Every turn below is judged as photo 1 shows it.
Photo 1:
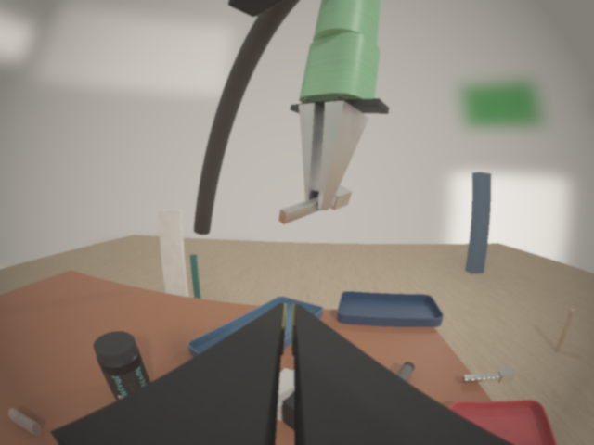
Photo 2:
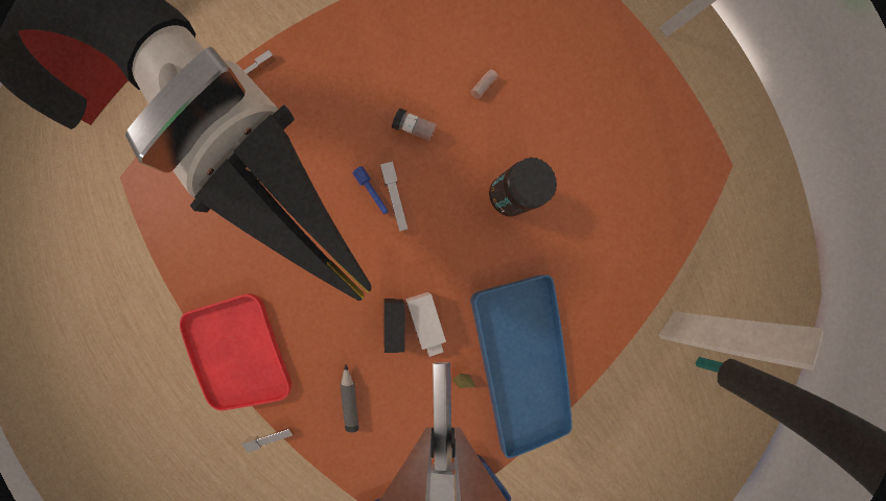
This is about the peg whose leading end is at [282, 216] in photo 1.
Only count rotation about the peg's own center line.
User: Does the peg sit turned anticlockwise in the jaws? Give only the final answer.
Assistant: No
